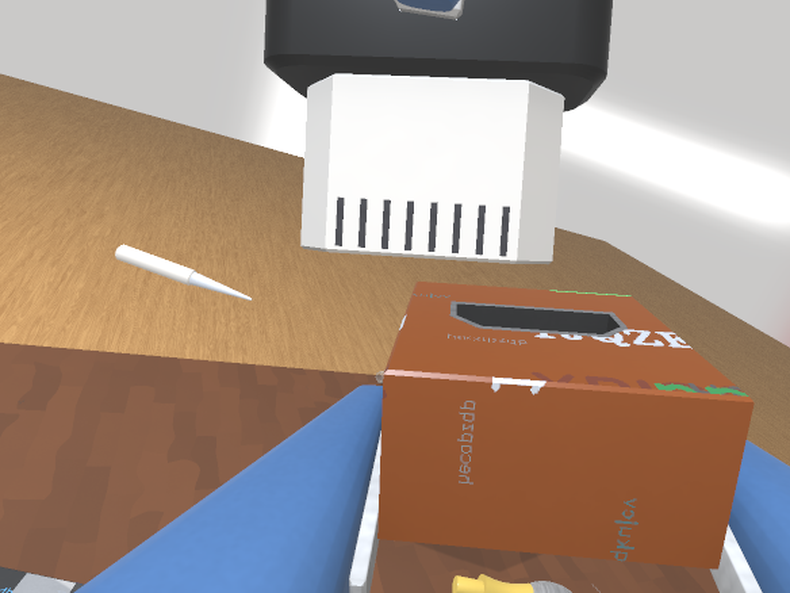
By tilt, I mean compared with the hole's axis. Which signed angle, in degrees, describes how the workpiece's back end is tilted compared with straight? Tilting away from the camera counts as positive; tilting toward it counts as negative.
+9°

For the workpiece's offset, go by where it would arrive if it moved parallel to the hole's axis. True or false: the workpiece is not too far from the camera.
True

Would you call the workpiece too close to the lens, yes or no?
Yes

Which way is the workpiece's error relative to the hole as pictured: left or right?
Left

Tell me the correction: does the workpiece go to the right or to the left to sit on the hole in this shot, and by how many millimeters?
To the right, 11.2 millimeters
